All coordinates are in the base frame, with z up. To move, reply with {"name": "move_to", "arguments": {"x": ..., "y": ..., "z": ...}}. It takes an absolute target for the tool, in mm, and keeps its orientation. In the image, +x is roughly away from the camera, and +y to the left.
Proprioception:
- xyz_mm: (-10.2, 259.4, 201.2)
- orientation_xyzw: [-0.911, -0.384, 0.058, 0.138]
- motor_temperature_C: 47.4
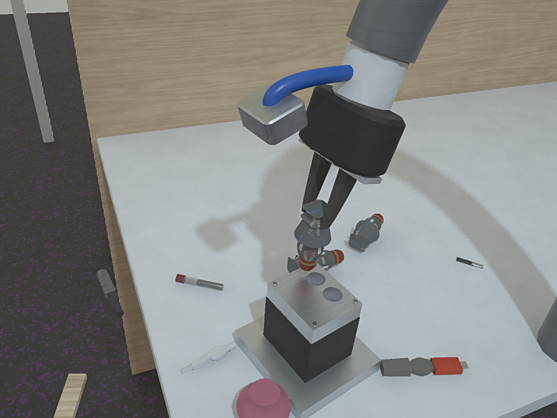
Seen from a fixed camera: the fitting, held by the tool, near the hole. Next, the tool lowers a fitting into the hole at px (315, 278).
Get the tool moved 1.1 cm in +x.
{"name": "move_to", "arguments": {"x": 0.8, "y": 259.4, "z": 201.2}}
